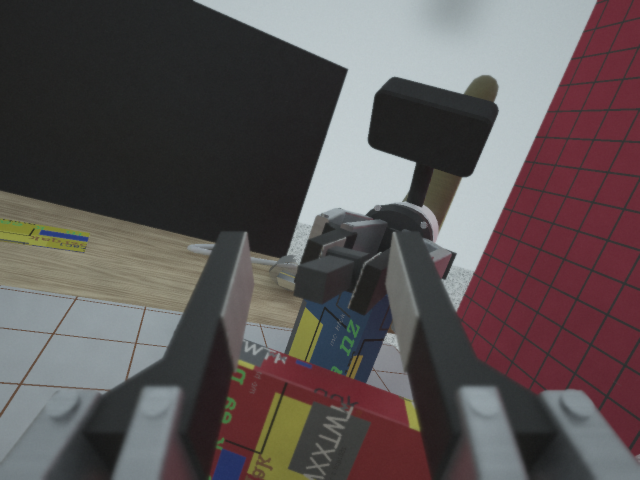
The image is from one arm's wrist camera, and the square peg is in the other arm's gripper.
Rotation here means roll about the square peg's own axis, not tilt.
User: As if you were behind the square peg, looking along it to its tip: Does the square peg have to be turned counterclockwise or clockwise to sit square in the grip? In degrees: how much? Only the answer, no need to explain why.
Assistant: Counterclockwise, 10°
